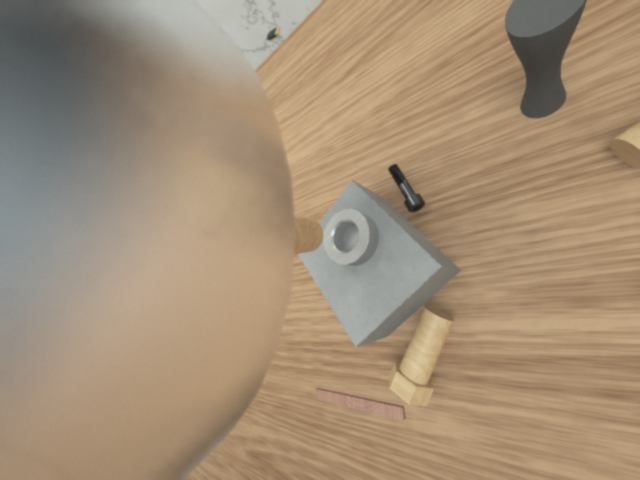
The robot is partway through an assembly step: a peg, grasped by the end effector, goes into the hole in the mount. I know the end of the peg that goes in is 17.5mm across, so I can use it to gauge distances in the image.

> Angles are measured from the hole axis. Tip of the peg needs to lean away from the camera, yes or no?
No

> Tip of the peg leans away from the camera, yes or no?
Yes

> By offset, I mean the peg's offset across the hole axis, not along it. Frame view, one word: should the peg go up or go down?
up

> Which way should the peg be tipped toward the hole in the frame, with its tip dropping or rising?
dropping

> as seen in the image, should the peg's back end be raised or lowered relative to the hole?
it should be raised.

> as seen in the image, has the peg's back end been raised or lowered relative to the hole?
it's been lowered.
